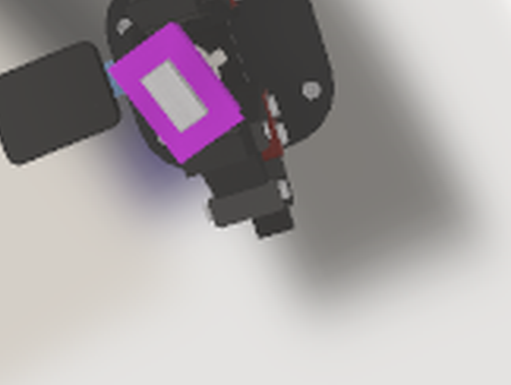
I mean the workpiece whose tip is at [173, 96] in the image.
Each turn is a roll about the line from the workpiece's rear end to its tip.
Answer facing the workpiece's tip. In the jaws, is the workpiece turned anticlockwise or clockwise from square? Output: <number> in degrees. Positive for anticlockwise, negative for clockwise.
+17
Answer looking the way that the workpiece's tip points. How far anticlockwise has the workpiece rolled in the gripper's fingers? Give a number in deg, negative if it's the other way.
-17
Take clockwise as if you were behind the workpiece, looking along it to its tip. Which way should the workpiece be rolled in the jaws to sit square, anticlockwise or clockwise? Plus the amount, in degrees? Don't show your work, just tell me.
anticlockwise, 17 degrees
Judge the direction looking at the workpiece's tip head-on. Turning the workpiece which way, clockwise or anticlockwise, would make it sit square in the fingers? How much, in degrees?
clockwise, 17 degrees
